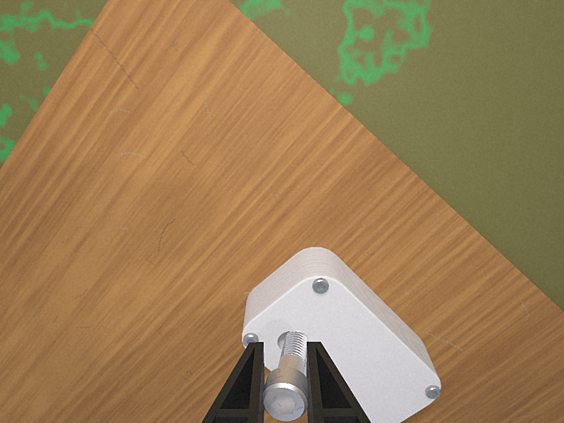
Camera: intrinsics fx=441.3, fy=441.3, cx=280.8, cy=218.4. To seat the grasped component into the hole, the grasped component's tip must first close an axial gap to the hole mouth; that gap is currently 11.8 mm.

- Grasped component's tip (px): (296,340)
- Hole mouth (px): (290,342)
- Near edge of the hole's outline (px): (290,331)
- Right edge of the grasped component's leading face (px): (308,340)
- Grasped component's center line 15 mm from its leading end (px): (291,369)
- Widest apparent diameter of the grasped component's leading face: 24 px
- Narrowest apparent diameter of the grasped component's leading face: 20 px
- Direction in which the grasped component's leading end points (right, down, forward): [0.15, -0.32, 0.94]
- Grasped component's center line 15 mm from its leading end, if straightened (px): (298,373)
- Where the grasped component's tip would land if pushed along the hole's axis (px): (295,318)
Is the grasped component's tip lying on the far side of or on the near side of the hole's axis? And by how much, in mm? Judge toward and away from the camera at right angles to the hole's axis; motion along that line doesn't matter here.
Near side, 10.4 mm
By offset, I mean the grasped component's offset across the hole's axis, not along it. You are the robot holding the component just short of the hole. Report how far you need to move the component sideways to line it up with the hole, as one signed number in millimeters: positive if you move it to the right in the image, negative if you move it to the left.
-2.2 mm
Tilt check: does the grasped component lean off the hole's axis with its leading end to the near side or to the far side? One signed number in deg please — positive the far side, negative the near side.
+5
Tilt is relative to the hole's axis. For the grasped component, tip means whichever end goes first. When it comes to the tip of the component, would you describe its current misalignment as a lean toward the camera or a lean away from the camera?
Away
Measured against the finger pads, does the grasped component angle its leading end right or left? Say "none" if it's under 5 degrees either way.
Right
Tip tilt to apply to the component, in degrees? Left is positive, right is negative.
+8°
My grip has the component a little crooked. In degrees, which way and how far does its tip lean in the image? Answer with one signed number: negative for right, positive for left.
-8°
